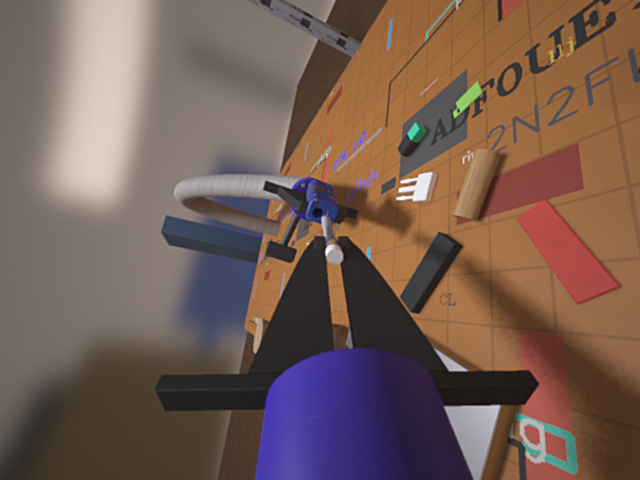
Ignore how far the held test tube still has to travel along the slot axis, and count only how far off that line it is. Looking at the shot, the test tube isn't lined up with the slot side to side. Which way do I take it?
Left
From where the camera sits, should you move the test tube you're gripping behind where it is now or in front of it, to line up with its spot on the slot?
In front
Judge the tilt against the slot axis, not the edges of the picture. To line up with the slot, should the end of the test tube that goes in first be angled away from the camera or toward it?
toward
